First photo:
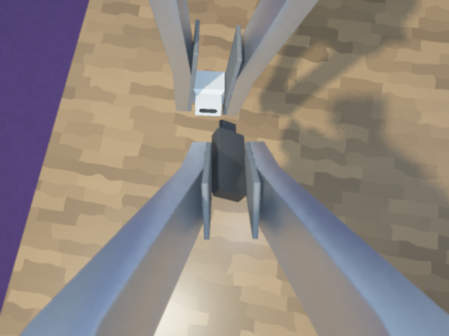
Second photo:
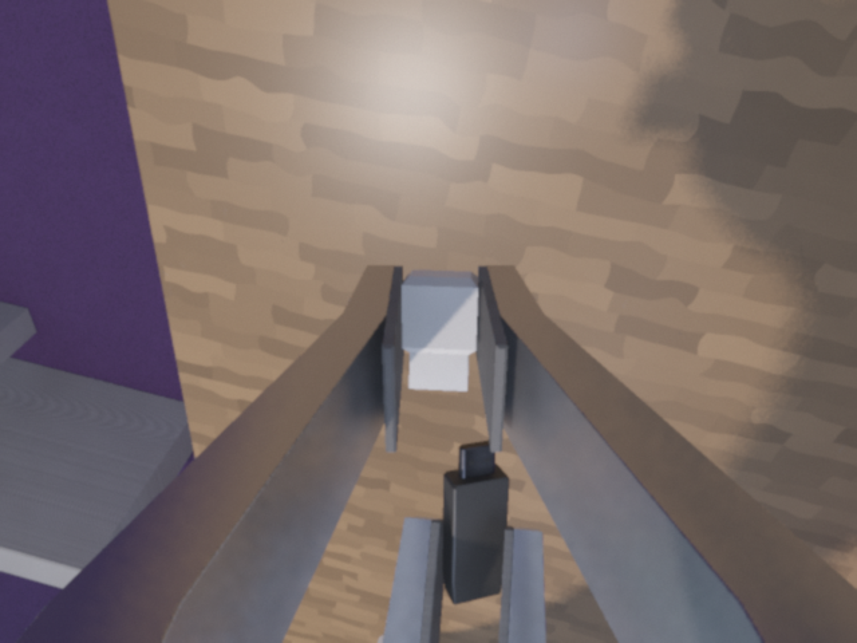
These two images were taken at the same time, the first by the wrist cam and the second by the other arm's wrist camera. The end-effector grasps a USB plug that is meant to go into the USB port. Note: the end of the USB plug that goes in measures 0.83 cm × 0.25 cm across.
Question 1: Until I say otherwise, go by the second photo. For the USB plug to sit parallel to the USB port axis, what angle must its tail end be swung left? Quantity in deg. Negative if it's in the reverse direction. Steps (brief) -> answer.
Leading end at (477, 444)
30 mm back along its center line: (473, 565)
If it were straight, that would be at (472, 565)
The difference has a component of 0.4 px right
At about 4.49 px/mm, that's 0.4 / 4.49 = 0.1 mm
Its tail end leans asin(0.1 / 30) = 0° that way
=> 0

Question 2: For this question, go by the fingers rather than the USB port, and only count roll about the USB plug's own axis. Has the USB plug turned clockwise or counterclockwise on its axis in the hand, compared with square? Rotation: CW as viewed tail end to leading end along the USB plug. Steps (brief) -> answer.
Across its leading end, its midline runs from (459, 447) to (495, 441)
Square in the fingers, that would run from (458, 442) to (497, 446)
So it's rolled about 28° clockwise
=> clockwise

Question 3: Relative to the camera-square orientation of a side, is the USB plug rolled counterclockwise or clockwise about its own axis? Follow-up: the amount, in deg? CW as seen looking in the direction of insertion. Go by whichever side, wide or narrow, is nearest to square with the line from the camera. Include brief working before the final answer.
Across its leading end, its midline runs from (459, 447) to (495, 441)
Square to the camera, that would run from (458, 443) to (497, 445)
So it's rolled about 24° clockwise
=> clockwise, 24°

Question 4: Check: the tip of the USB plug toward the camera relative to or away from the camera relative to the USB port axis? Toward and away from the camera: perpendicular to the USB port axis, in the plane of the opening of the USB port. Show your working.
The second photo: leading end at (477, 444), USB port at (439, 384)
The first photo: leading end at (227, 123), USB port at (208, 110)
Let g be the gap along the axis, d the offset away from the second photo's camera, and s the offset to the right in the second photo
s ≈ 8.4 mm
In the second photo it looks 12.4 mm out along the axis: 0.92 g - 0.38 d + 0.01 s = 12.4
In the first photo it looks 5.0 mm out along the axis: 0.73 g + 0.68 d + 0.03 s = 5.0
Solving: g = 11.3 mm, d = -5.1 mm
=> toward

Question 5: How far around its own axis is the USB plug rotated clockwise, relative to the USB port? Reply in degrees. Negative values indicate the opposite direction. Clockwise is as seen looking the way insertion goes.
24

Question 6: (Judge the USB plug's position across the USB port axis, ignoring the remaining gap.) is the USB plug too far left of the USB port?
no

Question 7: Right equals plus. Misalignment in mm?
8.4 mm
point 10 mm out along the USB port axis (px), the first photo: (207, 127)
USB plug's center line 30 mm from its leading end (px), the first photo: (228, 181)
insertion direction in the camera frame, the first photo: [-0.01, -0.84, 0.55]
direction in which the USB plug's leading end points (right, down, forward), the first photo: [-0.01, -0.83, 0.55]
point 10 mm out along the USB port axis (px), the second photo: (438, 426)
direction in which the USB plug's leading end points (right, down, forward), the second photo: [0.01, -0.96, -0.28]
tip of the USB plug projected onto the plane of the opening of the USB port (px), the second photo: (479, 395)
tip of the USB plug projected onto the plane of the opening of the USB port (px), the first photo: (227, 104)

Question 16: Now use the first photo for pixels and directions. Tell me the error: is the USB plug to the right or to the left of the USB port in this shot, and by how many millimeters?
To the right, 8.8 millimeters
